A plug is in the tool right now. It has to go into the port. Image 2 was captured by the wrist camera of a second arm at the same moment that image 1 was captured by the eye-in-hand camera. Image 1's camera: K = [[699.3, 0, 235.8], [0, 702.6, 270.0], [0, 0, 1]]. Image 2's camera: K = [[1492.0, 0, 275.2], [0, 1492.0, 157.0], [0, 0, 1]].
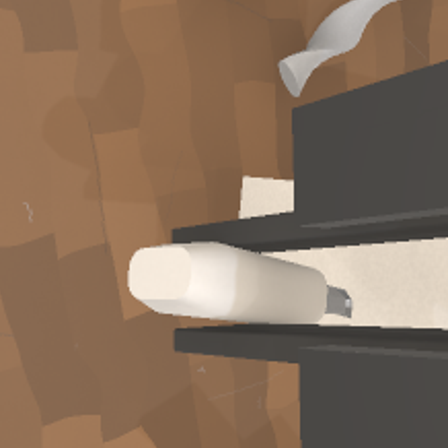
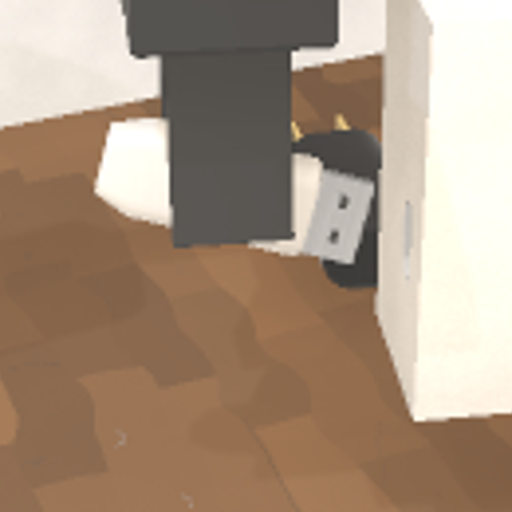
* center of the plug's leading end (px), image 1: [312, 301]
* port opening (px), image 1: [325, 297]
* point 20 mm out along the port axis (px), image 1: [247, 300]
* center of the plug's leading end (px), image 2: [363, 221]
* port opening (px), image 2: [407, 239]
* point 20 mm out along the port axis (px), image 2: [287, 249]
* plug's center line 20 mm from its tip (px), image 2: [245, 192]
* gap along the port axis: 7.4 mm
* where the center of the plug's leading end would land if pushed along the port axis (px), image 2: [407, 217]
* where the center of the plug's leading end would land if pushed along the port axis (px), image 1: [340, 300]

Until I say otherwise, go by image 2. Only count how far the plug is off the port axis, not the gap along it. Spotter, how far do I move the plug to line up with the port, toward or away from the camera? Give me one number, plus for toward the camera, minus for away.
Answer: -1.8 mm

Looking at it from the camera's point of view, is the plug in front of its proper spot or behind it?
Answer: front

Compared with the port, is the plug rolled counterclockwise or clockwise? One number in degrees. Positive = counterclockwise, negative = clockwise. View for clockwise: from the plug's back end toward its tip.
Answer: 11

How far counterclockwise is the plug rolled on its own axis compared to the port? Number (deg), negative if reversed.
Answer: 11

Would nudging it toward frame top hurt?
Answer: Yes

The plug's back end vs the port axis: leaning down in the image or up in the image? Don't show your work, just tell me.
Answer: up

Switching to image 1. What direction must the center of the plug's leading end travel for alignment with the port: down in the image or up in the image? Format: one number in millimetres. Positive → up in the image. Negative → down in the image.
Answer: 0.6
